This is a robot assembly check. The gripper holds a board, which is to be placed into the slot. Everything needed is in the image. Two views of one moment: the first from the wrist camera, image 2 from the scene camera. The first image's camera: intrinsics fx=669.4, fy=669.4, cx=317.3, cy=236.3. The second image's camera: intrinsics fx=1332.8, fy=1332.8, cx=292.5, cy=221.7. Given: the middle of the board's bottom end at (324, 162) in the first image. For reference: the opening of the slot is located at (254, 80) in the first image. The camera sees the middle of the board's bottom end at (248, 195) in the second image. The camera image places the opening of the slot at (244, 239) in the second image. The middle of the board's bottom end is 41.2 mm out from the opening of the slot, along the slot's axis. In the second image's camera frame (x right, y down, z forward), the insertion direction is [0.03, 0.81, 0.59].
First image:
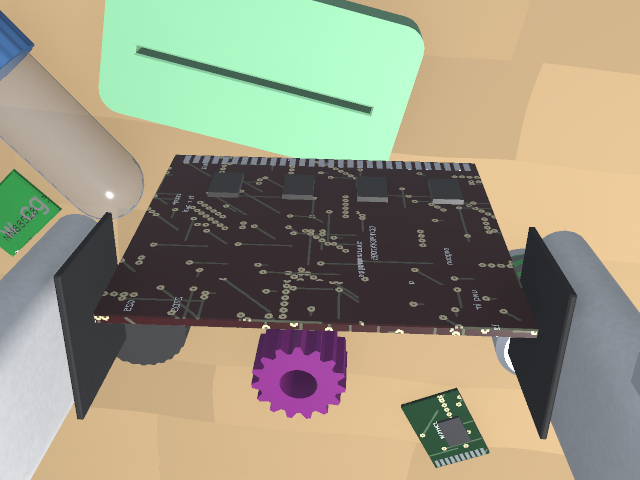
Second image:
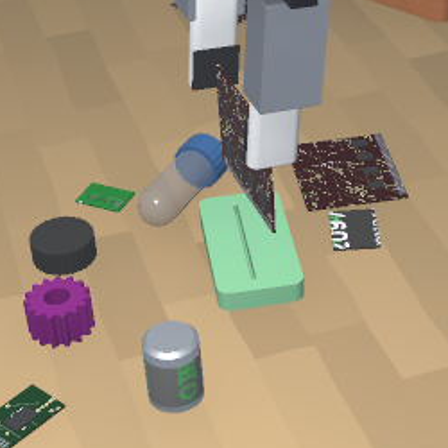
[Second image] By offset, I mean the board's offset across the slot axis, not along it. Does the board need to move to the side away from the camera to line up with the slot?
Yes

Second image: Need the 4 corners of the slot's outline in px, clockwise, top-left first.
(233, 205), (237, 204), (255, 277), (251, 277)

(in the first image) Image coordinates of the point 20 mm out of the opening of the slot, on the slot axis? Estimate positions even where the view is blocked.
(242, 106)

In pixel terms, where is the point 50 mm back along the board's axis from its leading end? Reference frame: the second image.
(242, 106)

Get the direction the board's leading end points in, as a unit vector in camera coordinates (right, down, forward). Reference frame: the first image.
[0.04, -0.52, 0.85]

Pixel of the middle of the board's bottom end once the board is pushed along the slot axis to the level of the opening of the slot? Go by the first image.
(332, 97)

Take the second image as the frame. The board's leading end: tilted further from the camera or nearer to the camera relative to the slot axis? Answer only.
further

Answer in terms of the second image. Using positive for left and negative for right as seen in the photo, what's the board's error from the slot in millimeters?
-3.3 mm

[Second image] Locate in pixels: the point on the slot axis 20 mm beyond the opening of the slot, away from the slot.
(242, 207)

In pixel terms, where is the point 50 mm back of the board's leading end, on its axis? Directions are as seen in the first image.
(315, 306)

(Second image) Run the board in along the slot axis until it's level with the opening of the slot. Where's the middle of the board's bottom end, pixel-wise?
(252, 264)

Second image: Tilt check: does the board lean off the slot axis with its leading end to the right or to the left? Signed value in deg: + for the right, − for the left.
0

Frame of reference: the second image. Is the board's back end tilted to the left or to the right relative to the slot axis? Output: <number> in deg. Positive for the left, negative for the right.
0

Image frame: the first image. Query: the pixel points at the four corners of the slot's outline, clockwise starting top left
(138, 46), (369, 107), (367, 113), (138, 54)

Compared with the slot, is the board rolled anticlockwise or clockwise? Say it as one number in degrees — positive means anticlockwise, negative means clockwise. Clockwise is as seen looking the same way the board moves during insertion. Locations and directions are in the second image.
13
